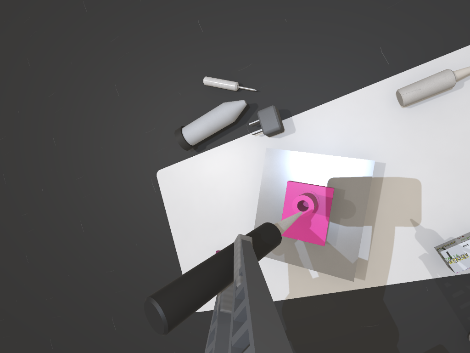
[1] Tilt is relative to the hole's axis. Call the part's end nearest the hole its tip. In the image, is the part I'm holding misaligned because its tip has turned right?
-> Yes
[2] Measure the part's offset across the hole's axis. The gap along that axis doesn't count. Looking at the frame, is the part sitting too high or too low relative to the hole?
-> Too high
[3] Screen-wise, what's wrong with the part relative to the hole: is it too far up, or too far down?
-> It's too far up on the screen.
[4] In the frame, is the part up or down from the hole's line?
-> It's up from the line in the frame.
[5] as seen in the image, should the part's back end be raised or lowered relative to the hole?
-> it should be raised.
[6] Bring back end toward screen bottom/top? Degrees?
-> Toward screen top, 13°
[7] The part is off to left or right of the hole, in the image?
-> Right
